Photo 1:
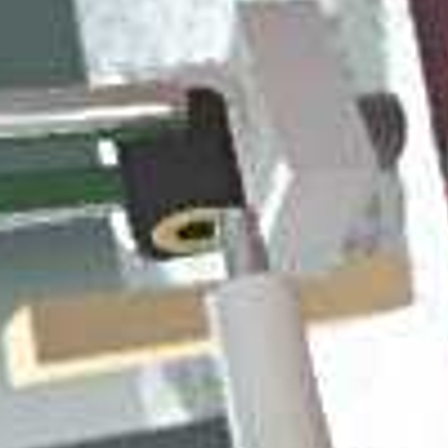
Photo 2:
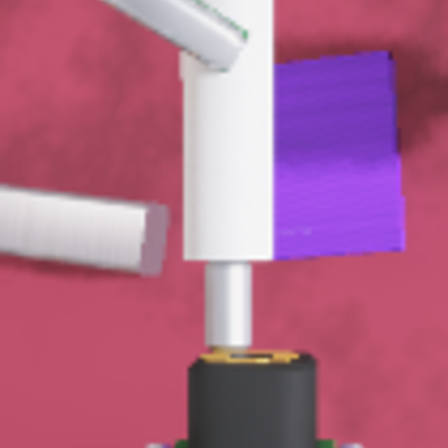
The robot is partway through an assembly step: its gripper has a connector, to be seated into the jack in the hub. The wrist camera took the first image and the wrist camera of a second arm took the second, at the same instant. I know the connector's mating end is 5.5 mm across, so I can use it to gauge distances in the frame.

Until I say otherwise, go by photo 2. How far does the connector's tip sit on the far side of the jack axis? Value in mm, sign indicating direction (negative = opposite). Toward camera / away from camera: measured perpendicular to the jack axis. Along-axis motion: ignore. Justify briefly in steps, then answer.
Photo 2: tip at (228, 350), jack at (250, 356)
Photo 1: tip at (235, 212), jack at (198, 230)
Let g be the gap along the axis, d the offset away from photo 2's camera, and s the offset to the right in photo 2
s ≈ -2.6 mm
In photo 2 it looks 0.7 mm out along the axis: 0.99 g + 0.11 d = 0.7
In photo 1 it looks 4.7 mm across the axis (right is positive): 0.99 d + 0.13 s = 4.7
Solving: g = 0.1 mm, d = 5.1 mm
Final answer: 5.1
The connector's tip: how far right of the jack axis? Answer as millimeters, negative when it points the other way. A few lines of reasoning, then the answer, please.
Tip at (228, 350), jack at (250, 356)
Gap along the axis ≈ 0.2 mm
Pushed straight in, it lands at (228, 352)
Its miss has a component of 21.8 px left
Scale that way ≈ 8.55 px/mm
Offset = 21.8 / 8.55 = 2.5 mm
Final answer: -2.5
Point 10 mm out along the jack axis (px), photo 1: (212, 302)
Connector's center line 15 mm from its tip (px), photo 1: (258, 323)
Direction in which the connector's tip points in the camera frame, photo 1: [-0.22, -0.89, 0.40]
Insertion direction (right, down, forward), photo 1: [-0.22, -0.89, 0.40]
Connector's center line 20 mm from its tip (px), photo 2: (228, 183)
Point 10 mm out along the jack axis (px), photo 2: (250, 269)
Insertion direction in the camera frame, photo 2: [0.00, 1.00, 0.02]
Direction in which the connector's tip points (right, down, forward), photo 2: [0.00, 1.00, 0.02]
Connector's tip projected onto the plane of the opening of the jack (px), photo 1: (234, 211)
